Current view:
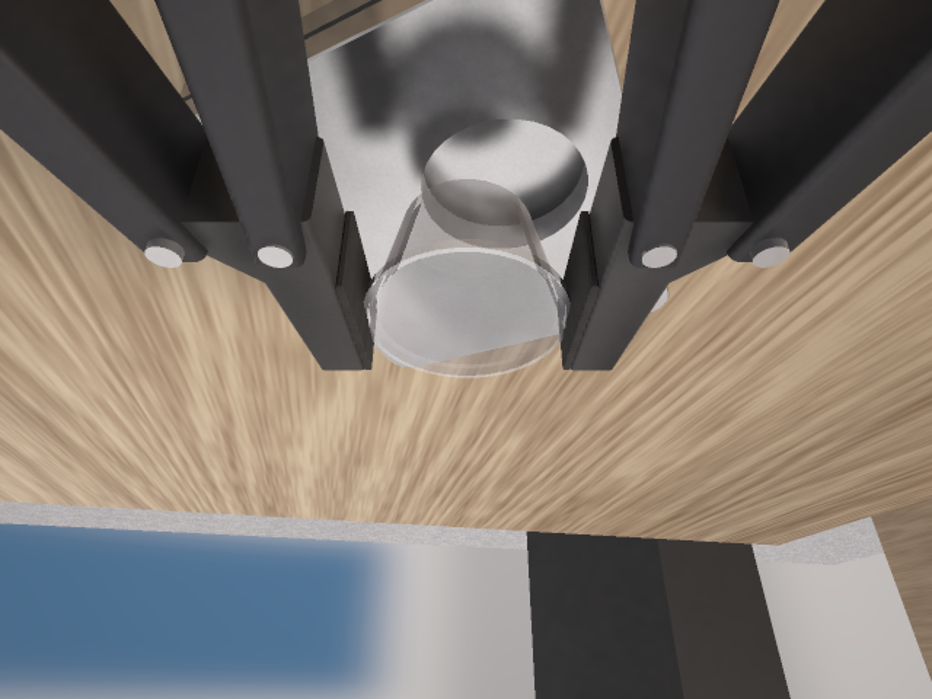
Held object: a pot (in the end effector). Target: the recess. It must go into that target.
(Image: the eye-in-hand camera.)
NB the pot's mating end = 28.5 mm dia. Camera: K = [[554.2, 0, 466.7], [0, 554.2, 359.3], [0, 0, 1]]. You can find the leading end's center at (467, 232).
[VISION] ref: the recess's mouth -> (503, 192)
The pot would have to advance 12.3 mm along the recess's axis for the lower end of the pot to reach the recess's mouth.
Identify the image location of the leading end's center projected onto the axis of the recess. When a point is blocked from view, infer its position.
(505, 231)
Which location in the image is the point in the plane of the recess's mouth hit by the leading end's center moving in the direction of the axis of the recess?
(467, 193)
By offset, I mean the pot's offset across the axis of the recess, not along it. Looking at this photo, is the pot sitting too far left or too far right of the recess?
It's sitting too far left.
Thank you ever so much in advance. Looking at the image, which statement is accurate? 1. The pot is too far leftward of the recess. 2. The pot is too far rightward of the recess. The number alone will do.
1
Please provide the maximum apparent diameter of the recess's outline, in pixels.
168 px
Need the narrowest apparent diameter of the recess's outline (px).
128 px
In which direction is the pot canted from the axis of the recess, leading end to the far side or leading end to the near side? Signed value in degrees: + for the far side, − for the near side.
3.5
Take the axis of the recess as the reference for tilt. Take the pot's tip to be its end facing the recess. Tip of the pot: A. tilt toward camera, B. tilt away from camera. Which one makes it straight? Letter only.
A
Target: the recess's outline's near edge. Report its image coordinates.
(505, 119)
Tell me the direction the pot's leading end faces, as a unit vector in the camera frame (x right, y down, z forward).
[0.00, -0.83, 0.56]
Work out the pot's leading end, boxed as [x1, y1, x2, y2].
[403, 179, 532, 276]
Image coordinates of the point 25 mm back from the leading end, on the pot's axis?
(467, 322)
